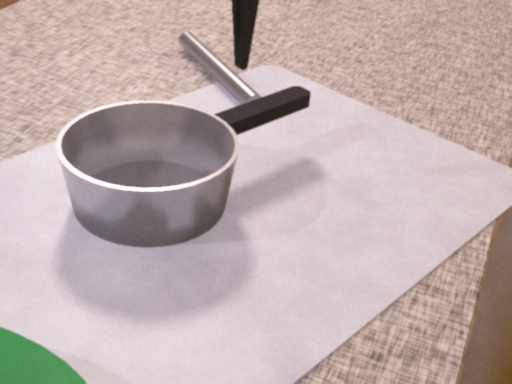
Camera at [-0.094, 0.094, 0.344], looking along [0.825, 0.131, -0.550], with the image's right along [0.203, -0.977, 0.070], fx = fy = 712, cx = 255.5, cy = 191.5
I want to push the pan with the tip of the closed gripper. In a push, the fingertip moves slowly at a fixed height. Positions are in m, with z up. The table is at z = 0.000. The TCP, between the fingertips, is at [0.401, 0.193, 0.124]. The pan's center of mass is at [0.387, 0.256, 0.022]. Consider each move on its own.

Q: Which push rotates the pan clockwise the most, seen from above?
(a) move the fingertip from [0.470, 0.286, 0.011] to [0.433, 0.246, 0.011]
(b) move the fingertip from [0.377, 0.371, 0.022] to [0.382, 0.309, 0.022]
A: (a)

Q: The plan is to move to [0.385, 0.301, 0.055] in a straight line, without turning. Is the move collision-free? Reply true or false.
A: true

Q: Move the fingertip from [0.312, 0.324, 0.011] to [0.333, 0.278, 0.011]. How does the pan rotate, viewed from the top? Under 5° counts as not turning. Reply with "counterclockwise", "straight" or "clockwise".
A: counterclockwise

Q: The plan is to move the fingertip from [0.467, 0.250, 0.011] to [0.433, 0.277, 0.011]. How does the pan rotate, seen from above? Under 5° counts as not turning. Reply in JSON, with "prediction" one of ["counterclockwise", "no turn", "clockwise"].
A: {"prediction": "counterclockwise"}

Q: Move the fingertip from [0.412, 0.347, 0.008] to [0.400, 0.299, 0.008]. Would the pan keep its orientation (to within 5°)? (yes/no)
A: yes

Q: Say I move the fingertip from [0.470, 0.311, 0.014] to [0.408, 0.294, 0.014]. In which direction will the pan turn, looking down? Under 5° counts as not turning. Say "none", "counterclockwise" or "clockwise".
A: counterclockwise
